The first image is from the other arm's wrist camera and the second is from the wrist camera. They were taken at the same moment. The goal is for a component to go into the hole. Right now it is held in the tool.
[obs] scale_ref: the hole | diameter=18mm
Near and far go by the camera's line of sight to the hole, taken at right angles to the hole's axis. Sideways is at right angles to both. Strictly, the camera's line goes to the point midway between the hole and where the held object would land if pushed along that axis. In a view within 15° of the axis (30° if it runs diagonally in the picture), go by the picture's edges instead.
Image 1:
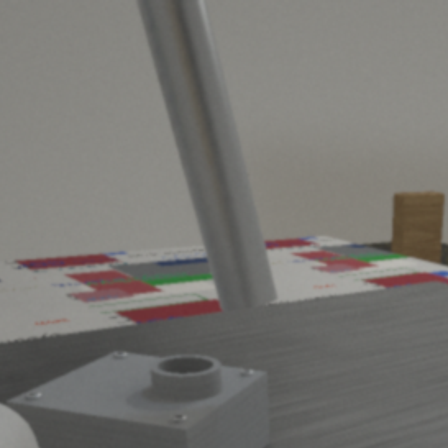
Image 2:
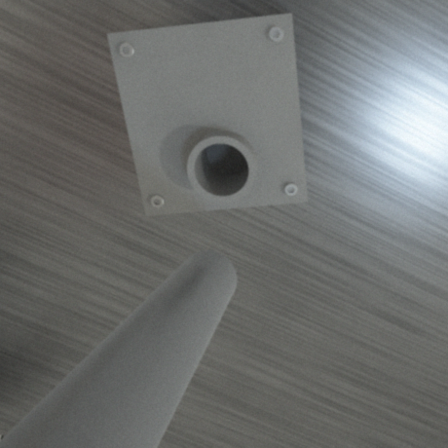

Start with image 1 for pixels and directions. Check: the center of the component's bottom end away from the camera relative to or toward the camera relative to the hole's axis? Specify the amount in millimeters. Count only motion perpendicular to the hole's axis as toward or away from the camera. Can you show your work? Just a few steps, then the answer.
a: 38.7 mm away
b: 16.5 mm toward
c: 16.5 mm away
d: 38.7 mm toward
Image 1: leading end at (249, 303), hole at (185, 365)
Image 2: leading end at (208, 278), hole at (221, 170)
Let g be the gap along the axis, d the offset away from image 1's camera, and s the offset to the right in image 1
s ≈ 21.1 mm
In image 1 it looks 17.9 mm out along the axis: 0.95 g + 0.31 d - 0.01 s = 17.9
In image 2 it looks 31.2 mm out along the axis: 0.31 g - 0.83 d + 0.47 s = 31.2
Solving: g = 24.5 mm, d = -16.5 mm
Final answer: b
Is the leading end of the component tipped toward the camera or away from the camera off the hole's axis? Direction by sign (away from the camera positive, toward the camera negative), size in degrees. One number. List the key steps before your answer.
If it were straight, the component would be seen about 77° from end-on
It's seen about 81° from end-on
Its rear end leans 81 - 77 = 4° away from the camera, so its leading end points toward the camera
Final answer: -4
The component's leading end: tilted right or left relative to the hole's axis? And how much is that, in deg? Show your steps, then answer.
Leading end at (249, 303)
50 mm back along its center line: (203, 124)
If it were straight, that would be at (241, 122)
The difference has a component of 38.1 px left
At about 3.72 px/mm, that's 38.1 / 3.72 = 10.2 mm
Its rear end leans asin(10.2 / 50) = 12° that way, so its leading end points right
Final answer: right, 12°
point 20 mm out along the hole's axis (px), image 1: (180, 305)
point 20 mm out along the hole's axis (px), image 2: (212, 189)
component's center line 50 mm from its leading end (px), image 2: (157, 348)
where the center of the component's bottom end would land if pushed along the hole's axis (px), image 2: (219, 244)
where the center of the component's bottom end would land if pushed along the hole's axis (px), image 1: (253, 379)
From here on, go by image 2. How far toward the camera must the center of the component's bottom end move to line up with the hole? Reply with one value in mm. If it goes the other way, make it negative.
25.6
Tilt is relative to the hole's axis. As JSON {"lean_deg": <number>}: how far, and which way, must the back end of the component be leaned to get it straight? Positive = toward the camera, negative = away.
{"lean_deg": -11}
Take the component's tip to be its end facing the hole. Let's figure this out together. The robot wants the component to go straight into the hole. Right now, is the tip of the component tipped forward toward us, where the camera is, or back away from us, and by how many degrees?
Back away from us, 11 degrees.
